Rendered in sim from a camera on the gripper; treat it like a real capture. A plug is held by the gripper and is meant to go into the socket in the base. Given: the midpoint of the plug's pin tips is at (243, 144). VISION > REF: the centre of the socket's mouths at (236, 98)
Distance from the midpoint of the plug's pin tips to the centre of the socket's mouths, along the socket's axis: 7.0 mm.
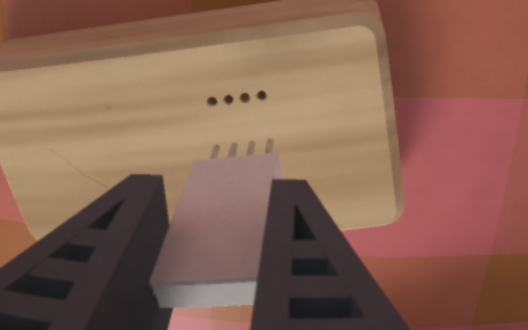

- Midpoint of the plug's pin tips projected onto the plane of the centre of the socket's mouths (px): (249, 121)
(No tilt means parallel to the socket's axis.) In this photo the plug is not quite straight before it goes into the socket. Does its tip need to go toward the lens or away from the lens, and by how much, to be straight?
Toward the lens, 2°
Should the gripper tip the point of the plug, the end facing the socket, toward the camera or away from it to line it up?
Toward the camera
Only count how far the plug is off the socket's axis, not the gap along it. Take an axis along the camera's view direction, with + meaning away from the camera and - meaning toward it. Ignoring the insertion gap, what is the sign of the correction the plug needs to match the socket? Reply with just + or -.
-
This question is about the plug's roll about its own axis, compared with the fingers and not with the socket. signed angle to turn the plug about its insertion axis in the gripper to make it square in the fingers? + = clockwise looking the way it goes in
+8°
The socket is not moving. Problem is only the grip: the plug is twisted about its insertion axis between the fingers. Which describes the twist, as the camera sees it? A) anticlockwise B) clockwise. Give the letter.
A
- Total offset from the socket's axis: 4 mm
